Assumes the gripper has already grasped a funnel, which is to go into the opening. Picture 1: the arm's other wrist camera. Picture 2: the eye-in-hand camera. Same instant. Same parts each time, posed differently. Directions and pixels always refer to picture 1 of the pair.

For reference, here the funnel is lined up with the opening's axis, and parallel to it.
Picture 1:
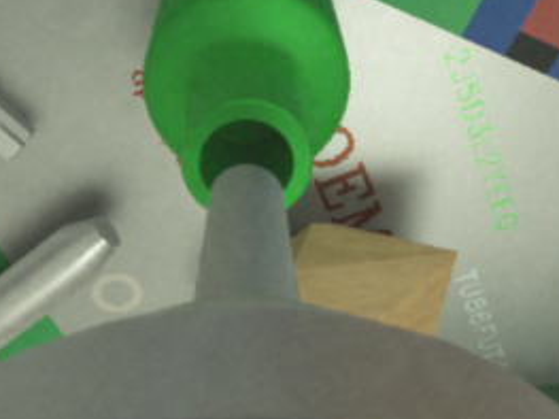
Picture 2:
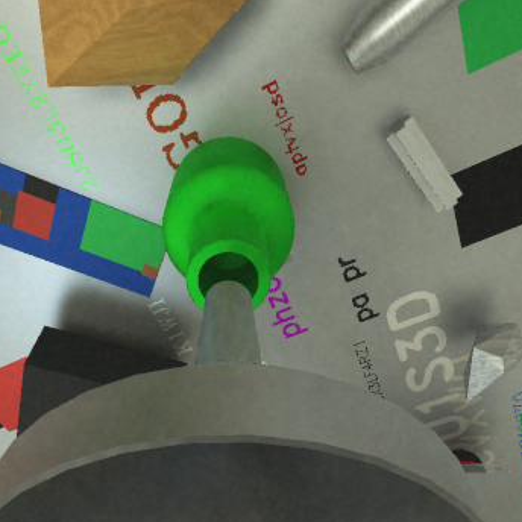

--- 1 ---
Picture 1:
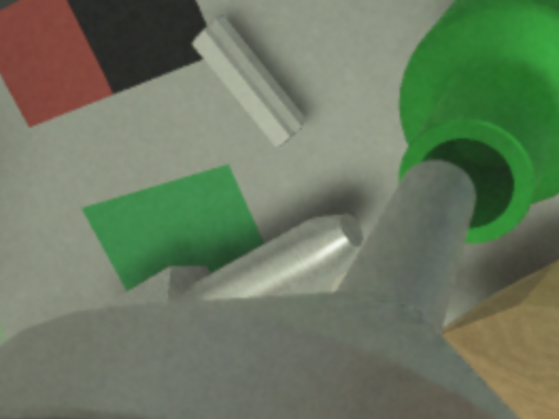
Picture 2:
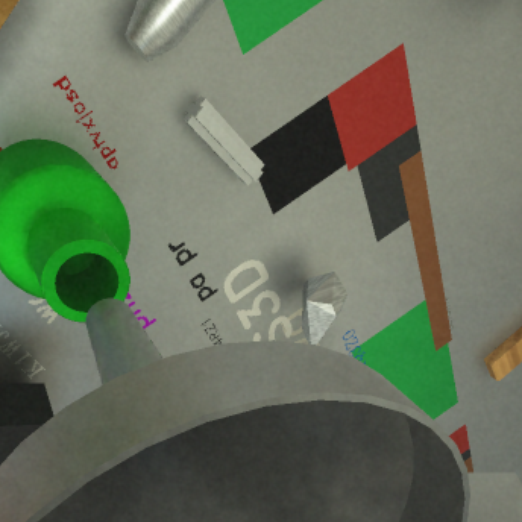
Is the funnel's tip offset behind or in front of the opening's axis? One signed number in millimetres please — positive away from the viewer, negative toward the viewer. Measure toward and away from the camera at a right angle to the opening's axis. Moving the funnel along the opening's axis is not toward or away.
-3.4
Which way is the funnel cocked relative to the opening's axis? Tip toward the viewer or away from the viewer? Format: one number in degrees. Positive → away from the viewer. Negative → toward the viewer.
-1
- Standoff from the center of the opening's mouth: 12.9 mm

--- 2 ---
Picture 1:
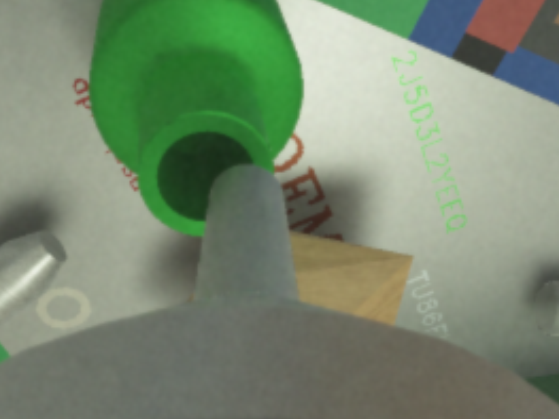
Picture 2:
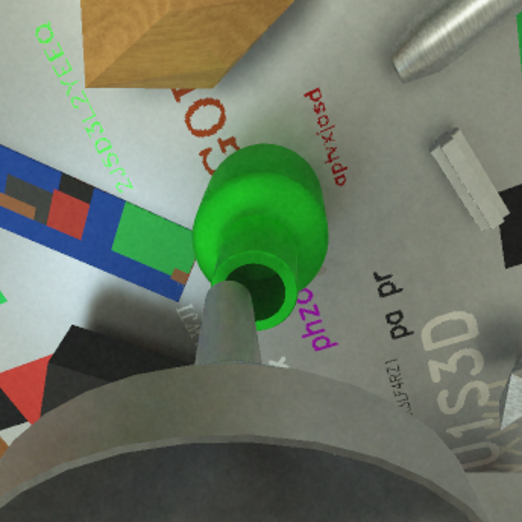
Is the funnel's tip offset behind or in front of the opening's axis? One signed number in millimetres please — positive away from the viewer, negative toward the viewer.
1.2
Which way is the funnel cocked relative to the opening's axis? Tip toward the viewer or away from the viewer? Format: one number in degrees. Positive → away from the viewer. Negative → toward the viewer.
1
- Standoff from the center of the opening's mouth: 6.1 mm
